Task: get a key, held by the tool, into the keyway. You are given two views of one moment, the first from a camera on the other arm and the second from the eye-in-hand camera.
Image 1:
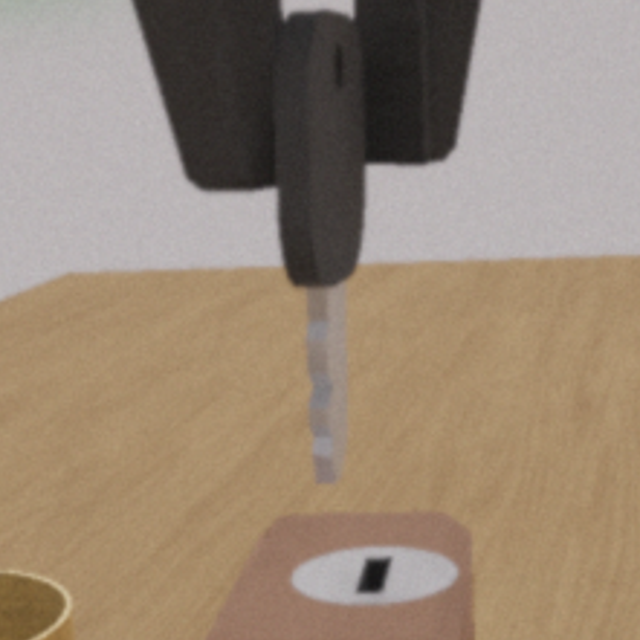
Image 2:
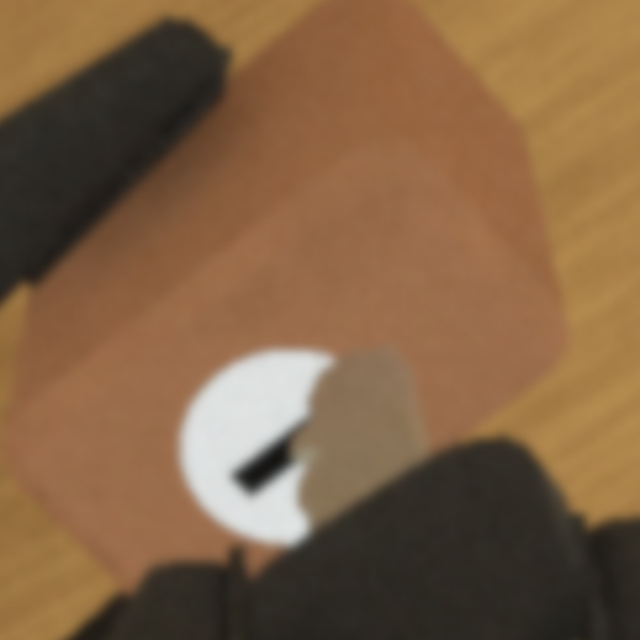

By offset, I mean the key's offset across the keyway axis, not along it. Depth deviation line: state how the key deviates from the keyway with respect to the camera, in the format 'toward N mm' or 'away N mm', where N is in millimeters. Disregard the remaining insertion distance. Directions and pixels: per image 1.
away 8.9 mm
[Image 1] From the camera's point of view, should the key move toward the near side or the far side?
Toward the near side.
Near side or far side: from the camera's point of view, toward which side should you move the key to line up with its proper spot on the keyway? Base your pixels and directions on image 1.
Near side
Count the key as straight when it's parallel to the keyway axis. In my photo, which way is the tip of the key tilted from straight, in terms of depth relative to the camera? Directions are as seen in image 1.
Toward the camera
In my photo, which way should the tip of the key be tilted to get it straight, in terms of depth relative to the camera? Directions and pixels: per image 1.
Away from the camera
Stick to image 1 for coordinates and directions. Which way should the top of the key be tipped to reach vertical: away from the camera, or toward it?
toward
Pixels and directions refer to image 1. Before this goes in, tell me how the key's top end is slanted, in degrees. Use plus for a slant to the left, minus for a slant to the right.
-3°
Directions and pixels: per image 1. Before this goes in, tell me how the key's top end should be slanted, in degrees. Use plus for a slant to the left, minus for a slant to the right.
+3°
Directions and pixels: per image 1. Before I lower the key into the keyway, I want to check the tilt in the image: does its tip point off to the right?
No
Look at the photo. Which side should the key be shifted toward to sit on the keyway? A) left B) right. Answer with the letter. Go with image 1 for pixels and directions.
B
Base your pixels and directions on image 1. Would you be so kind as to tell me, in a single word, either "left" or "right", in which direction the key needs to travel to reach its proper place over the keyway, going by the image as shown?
right
